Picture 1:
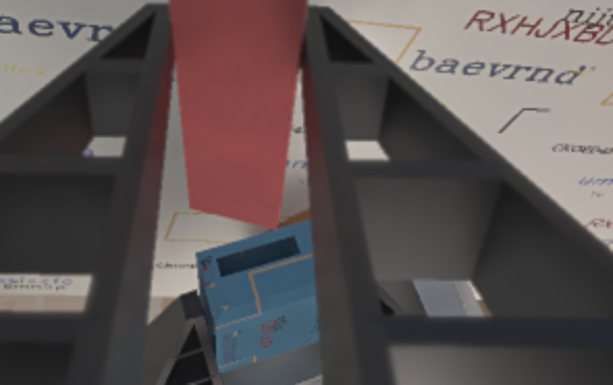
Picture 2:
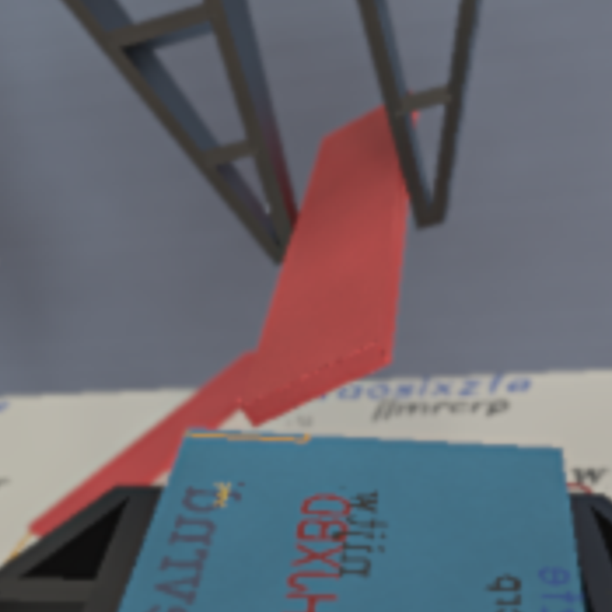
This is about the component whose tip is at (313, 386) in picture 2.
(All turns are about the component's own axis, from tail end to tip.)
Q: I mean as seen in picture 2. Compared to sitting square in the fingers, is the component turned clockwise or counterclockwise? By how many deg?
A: 14° counterclockwise
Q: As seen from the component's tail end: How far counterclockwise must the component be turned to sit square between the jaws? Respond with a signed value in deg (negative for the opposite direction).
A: 14
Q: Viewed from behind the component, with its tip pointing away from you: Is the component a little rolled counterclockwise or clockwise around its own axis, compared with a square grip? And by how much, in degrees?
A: 14° clockwise
